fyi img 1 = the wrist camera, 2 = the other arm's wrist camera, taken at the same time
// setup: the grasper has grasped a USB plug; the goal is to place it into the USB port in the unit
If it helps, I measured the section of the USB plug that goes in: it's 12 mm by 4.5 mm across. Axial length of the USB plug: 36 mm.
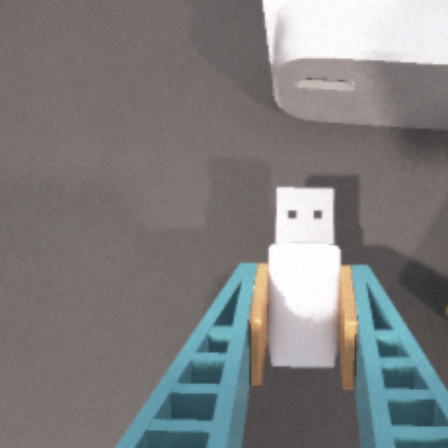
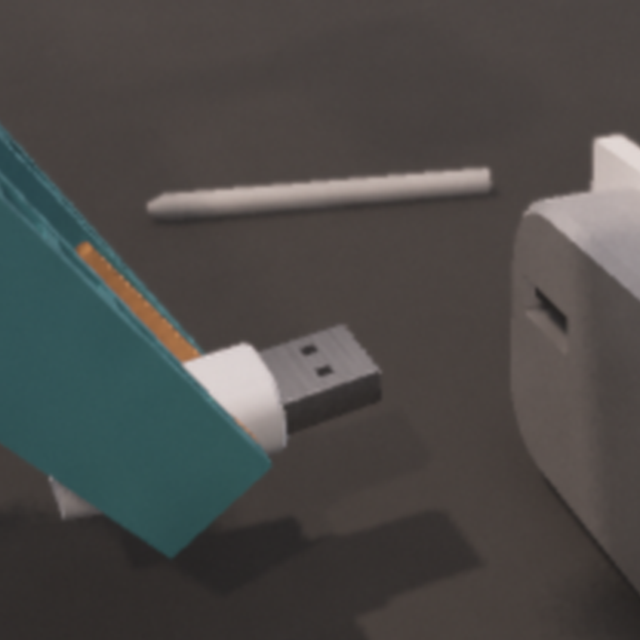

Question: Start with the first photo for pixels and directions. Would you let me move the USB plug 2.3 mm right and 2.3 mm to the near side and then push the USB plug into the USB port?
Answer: Not yet. Tilt the USB plug's rear end 3° left and 5° to the near side, pivoting on its tip. Then make that move, and slide it straight in.
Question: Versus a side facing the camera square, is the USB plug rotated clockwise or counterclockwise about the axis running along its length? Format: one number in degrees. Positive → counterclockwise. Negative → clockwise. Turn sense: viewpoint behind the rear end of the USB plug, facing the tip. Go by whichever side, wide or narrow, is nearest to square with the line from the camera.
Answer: 0
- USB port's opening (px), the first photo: [324, 84]
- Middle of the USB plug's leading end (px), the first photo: [305, 189]
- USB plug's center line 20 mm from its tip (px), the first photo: [303, 285]
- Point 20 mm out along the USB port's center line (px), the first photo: [317, 172]
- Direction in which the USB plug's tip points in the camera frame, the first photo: [0.02, -0.98, 0.22]
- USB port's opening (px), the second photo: [545, 314]
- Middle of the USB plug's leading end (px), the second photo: [363, 361]
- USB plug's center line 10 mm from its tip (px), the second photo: [283, 389]
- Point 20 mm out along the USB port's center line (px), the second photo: [395, 347]
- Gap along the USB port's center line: 23.3 mm
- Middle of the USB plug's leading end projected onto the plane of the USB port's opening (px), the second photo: [537, 322]
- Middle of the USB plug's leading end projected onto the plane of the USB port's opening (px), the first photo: [313, 87]
